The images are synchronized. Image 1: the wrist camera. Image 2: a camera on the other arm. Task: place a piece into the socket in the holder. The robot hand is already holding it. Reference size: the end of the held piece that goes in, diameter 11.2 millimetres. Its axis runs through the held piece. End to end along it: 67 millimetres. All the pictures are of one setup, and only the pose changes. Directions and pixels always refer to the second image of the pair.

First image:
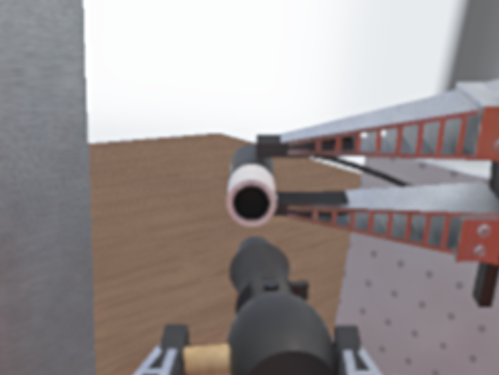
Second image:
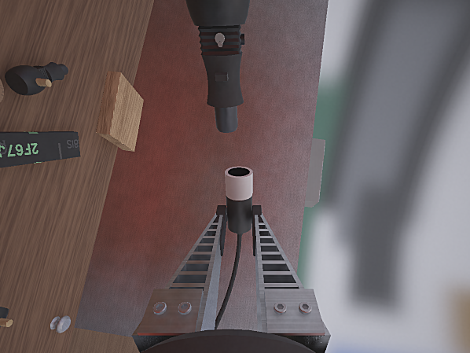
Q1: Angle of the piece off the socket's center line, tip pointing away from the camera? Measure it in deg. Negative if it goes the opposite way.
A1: +6.6

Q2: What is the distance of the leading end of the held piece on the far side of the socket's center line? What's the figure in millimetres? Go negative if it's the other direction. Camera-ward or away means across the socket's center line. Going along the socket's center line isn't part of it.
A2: -1

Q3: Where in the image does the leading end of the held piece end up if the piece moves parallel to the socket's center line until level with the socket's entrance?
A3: (229, 172)

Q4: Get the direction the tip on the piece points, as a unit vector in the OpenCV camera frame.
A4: [0.02, 0.76, 0.65]

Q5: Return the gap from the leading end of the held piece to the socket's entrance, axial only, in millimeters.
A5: 24

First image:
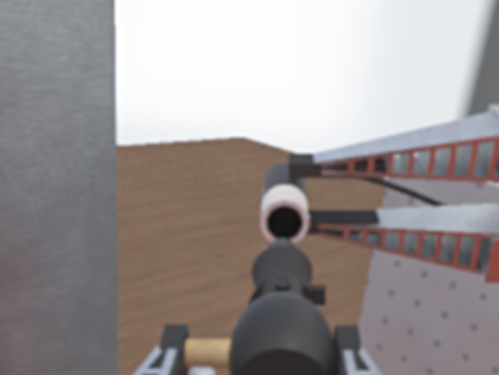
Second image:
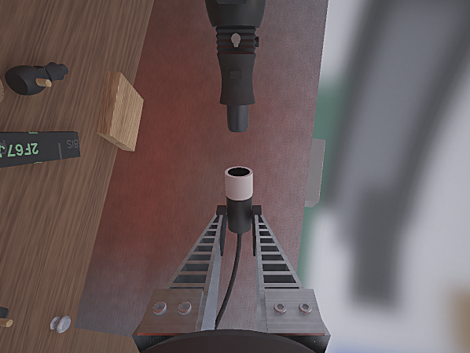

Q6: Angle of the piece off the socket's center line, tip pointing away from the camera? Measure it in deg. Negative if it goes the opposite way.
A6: 0.0

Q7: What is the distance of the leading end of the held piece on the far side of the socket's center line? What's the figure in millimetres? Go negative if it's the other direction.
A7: +1

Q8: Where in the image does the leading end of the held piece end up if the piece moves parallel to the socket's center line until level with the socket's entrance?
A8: (238, 171)

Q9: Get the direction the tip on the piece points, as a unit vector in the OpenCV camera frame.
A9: [0.00, 0.83, 0.56]

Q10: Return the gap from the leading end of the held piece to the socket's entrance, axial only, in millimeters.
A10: 23

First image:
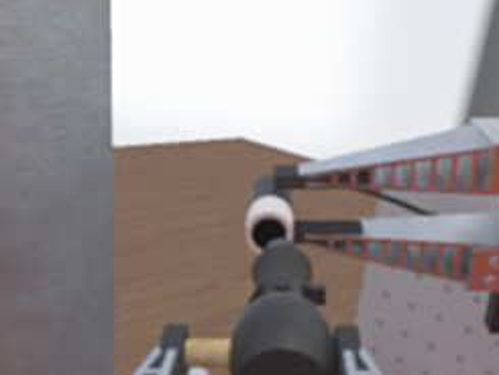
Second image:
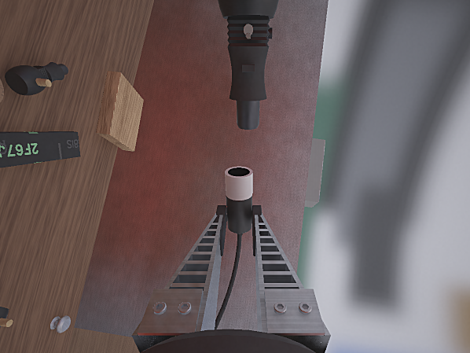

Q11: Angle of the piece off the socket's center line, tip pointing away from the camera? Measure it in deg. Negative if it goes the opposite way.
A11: 0.0

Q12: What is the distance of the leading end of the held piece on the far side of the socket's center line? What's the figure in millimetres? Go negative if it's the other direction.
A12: -5

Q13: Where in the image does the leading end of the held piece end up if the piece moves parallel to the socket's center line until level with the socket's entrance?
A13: (247, 175)

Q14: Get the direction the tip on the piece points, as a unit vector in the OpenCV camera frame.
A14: [0.00, 0.83, 0.56]

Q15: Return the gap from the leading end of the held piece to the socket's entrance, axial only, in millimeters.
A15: 26
